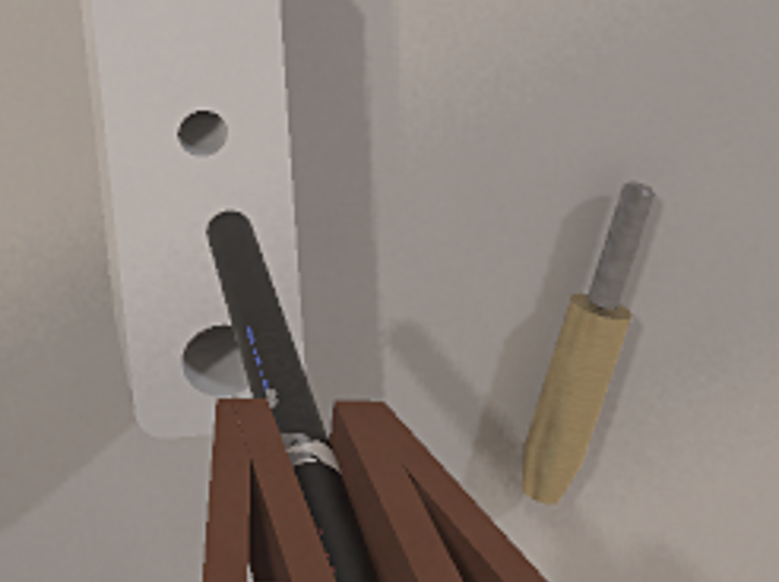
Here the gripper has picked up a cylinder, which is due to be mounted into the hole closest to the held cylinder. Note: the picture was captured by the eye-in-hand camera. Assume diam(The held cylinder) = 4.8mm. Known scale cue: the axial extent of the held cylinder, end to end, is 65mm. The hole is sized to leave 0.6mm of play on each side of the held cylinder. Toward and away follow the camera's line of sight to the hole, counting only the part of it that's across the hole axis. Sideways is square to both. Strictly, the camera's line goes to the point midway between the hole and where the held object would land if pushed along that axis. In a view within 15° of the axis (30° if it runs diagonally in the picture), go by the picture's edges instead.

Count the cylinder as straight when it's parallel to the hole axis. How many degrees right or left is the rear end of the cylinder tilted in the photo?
2° left.

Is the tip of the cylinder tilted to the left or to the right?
The tip is tilted to the right.

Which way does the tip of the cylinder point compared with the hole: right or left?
Right

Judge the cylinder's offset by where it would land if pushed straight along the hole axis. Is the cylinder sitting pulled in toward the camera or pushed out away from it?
Pushed out away from the camera, 1.9 mm.

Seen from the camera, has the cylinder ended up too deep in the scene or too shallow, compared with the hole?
Too deep

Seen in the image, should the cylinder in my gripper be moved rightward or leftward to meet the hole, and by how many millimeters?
Rightward, 1.7 mm

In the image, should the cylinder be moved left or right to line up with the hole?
Right

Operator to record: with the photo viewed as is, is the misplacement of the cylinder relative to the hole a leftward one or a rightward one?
Leftward
